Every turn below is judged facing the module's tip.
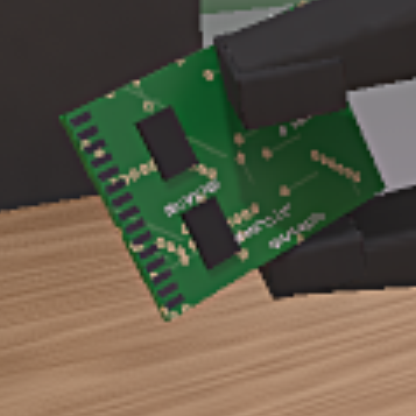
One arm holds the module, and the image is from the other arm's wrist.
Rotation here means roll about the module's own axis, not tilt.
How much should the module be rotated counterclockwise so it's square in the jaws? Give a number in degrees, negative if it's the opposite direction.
-29
